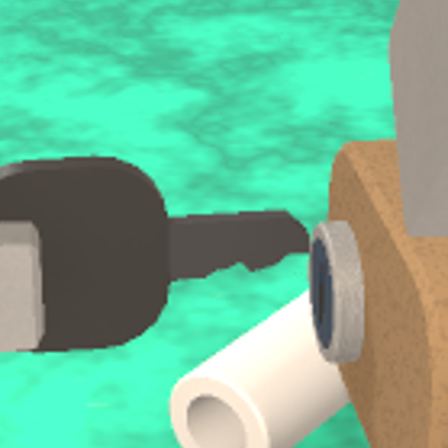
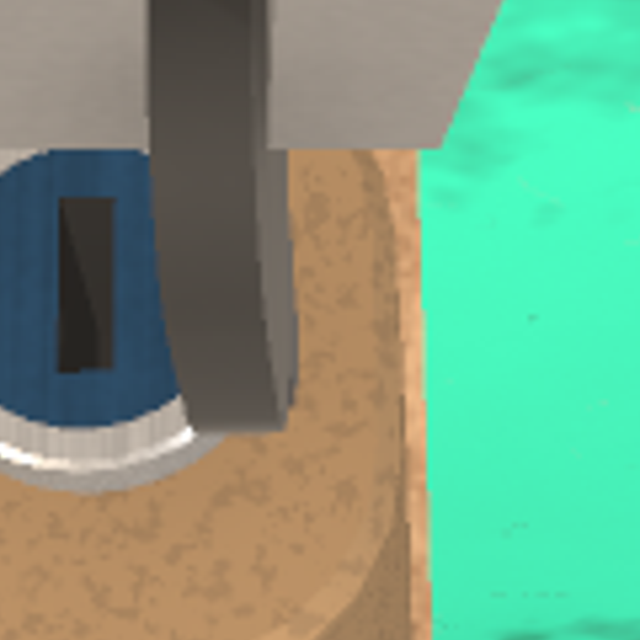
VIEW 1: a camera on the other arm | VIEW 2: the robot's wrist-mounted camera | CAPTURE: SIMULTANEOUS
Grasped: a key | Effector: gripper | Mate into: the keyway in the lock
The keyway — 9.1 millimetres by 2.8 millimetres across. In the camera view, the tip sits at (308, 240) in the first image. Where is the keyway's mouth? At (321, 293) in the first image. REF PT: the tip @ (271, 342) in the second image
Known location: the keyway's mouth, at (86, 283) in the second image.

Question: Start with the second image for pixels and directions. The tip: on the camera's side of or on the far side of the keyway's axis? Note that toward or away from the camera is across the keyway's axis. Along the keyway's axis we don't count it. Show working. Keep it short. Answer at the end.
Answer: The second image: tip at (271, 342), keyway at (86, 283)
The first image: tip at (308, 240), keyway at (321, 293)
Let g be the gap along the axis, d the offset away from the second image's camera, and s the offset to the right in the second image
s ≈ 8.1 mm
In the second image it looks -5.2 mm out along the axis: 0.38 g + 0.92 d - 0.06 s = -5.2
In the first image it looks 1.3 mm out along the axis: 0.98 g + 0.06 d + 0.18 s = 1.3
Solving: g = 0.2 mm, d = -5.2 mm
Final answer: Camera's side
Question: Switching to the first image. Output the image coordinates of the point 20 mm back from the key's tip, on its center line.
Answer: (162, 250)
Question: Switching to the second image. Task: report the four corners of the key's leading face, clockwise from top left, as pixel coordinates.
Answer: (244, 316), (297, 315), (298, 367), (244, 368)
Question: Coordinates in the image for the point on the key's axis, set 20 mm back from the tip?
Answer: (245, 175)
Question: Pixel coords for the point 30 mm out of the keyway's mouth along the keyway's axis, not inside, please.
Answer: (7, 8)
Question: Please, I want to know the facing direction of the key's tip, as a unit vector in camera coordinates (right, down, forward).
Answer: [0.07, 0.42, 0.91]
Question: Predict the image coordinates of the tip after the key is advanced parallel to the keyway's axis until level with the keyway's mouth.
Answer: (271, 343)
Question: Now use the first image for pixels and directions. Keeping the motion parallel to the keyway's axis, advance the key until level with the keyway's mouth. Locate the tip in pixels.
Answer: (309, 240)
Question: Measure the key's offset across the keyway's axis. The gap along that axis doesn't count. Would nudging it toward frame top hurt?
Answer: Yes
